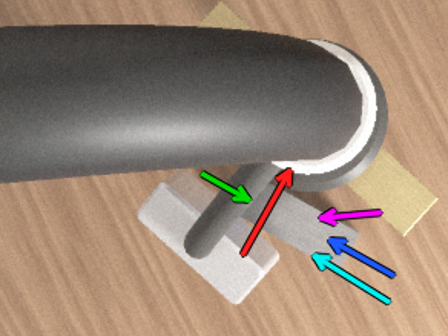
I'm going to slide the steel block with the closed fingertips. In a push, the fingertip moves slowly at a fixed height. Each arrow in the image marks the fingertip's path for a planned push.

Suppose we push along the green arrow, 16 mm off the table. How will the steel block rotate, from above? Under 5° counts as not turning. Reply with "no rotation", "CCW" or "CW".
no rotation
